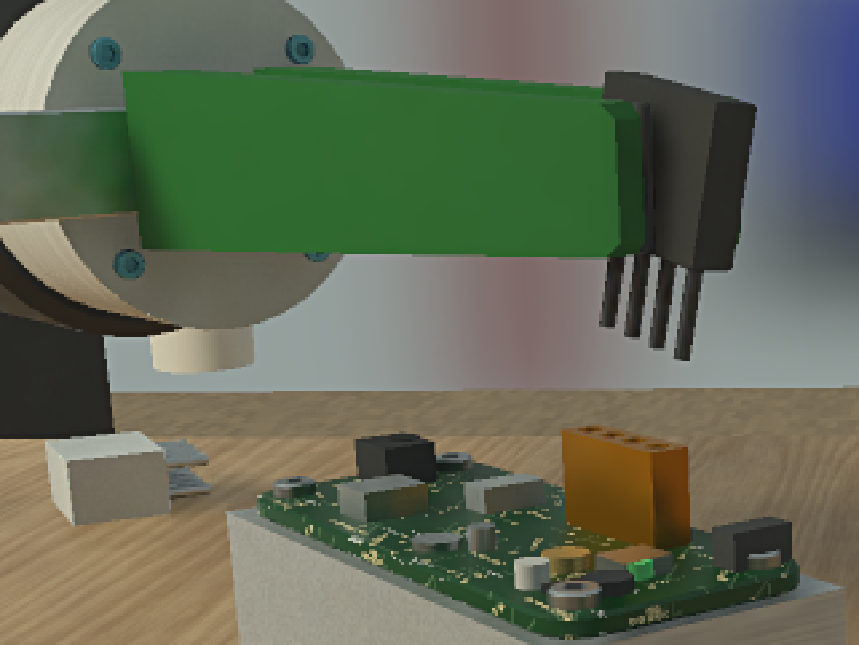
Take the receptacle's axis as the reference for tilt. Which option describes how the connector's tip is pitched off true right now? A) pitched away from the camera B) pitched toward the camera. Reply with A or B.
A
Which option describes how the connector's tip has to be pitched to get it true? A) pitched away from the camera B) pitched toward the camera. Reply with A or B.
B
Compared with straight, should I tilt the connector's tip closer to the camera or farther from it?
Closer to the camera.
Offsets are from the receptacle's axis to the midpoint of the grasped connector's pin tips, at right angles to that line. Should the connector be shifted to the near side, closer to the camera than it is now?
No
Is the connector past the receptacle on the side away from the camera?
No
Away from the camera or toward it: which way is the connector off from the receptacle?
toward
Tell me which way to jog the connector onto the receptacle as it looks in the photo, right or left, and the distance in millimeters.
Left, 3 millimeters
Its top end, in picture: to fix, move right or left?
left
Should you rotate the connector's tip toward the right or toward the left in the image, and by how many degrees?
Toward the right, 10°
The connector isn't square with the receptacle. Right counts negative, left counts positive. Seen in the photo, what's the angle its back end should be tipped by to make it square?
10°
